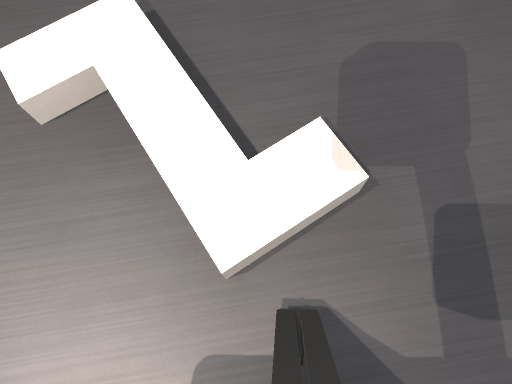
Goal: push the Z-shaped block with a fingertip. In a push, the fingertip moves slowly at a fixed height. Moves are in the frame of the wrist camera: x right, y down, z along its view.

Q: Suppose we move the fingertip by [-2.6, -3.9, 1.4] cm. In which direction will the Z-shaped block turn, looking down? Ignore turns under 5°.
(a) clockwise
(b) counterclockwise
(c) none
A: c
